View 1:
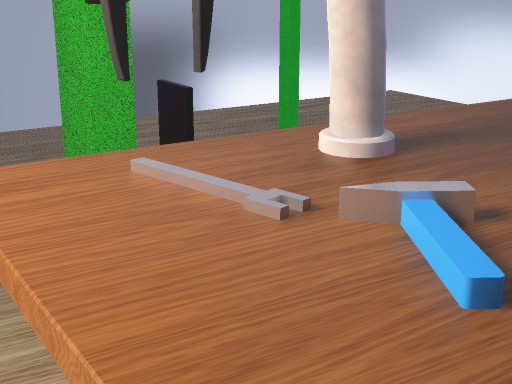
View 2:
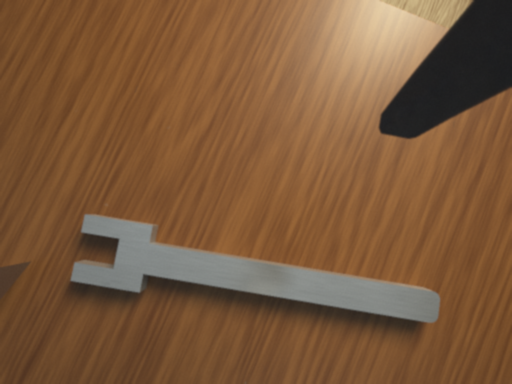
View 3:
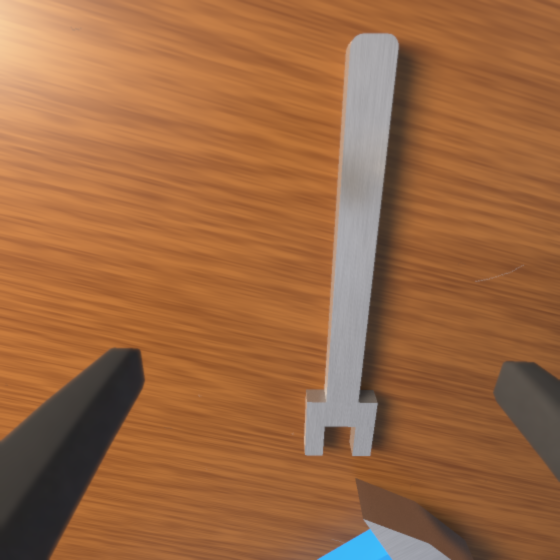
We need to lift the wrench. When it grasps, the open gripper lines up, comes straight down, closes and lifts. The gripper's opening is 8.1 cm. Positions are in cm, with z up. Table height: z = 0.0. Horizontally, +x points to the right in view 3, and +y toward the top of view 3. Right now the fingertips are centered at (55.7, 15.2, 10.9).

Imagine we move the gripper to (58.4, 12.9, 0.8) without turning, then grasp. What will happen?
It's held firmly, and lifts cleanly.

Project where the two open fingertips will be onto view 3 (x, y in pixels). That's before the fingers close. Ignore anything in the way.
(274, 279) and (435, 285)
